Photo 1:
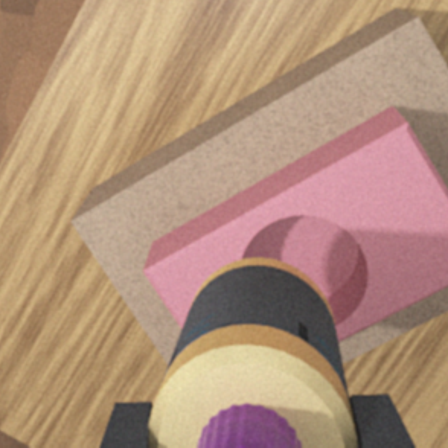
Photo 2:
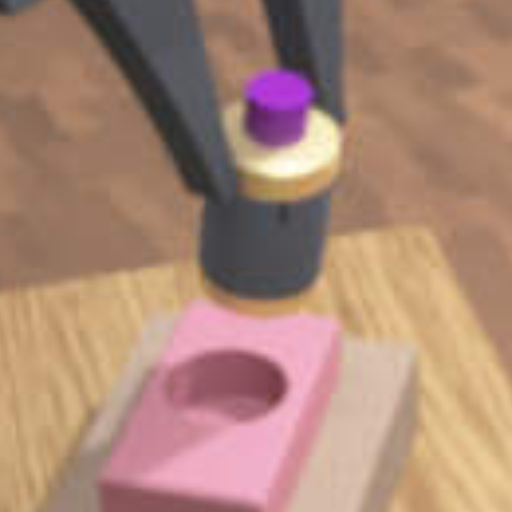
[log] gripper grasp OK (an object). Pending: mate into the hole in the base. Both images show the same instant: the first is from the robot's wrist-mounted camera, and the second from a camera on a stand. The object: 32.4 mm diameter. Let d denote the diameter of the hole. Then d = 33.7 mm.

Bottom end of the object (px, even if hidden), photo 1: (260, 326)
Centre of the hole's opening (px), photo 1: (303, 275)
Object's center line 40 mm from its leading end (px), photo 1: (253, 418)
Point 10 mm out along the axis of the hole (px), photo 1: (306, 293)
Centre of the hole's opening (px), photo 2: (226, 386)
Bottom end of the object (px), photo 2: (257, 283)
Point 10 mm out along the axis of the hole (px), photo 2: (223, 357)
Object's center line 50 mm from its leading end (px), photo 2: (274, 131)
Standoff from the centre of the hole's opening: 30 mm
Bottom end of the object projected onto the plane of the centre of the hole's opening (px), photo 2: (262, 370)
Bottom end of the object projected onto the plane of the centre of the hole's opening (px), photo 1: (259, 267)
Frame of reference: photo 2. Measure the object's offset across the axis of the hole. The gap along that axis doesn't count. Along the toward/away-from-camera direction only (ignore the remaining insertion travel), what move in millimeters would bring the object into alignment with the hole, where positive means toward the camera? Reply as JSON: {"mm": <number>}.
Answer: {"mm": 6}
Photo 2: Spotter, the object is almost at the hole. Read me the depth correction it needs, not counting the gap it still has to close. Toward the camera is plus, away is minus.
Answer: +6 mm
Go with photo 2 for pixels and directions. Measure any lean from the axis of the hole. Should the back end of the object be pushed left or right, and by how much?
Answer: Left, 7.5°
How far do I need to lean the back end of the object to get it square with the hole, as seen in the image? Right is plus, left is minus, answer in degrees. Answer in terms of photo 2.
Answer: -7.5°
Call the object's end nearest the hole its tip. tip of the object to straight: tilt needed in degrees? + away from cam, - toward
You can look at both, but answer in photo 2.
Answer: -4.8°
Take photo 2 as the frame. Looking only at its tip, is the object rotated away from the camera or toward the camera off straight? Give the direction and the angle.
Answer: Away from the camera, 4.8°
